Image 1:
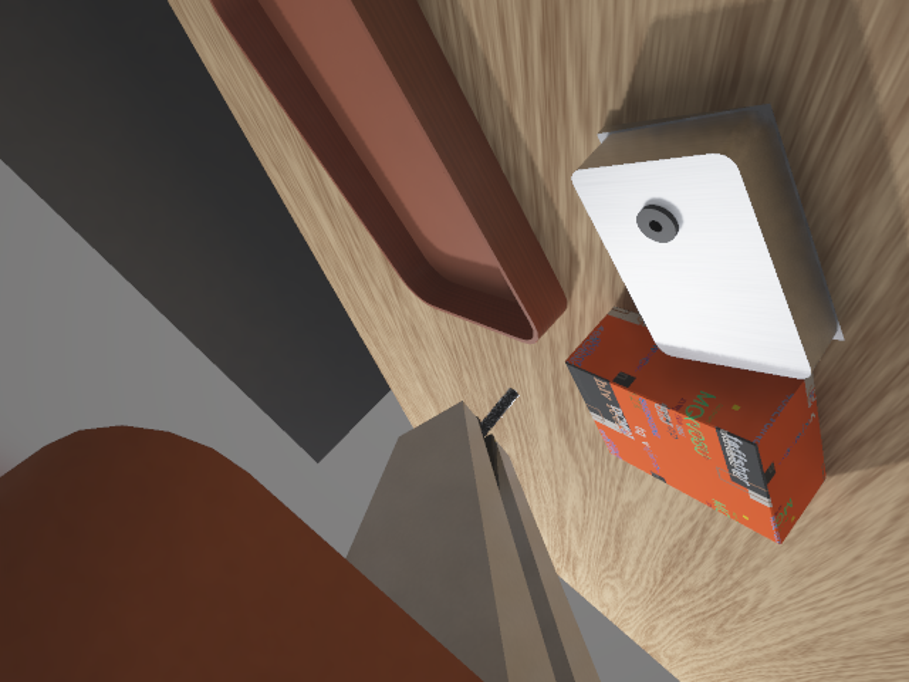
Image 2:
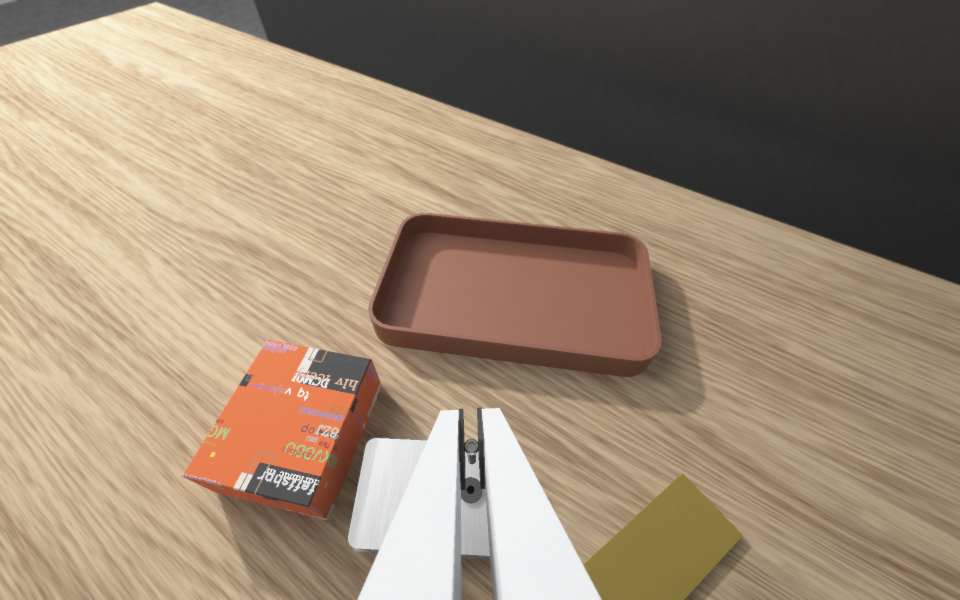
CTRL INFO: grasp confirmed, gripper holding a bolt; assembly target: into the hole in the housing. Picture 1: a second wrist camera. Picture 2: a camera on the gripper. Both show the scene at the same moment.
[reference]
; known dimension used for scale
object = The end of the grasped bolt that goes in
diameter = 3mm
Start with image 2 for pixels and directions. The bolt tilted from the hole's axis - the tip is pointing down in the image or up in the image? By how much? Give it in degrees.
0°
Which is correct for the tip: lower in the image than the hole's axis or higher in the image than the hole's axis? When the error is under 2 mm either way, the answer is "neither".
neither
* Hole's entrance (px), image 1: x=655, y=226
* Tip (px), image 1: x=514, y=391
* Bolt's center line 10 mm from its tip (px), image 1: x=487, y=424
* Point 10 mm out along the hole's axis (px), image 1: x=635, y=251
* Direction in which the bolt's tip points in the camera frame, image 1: [0.63, -0.70, 0.34]
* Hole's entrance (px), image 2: x=470, y=489
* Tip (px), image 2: x=472, y=460
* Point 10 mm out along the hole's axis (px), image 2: x=470, y=486
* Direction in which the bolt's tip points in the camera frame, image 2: [0.00, 0.54, 0.84]
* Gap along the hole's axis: 61.2 mm
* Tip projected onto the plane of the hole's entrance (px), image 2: x=473, y=489
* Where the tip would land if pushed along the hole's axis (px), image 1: x=653, y=222
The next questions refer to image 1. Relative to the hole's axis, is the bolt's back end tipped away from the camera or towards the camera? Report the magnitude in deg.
0°
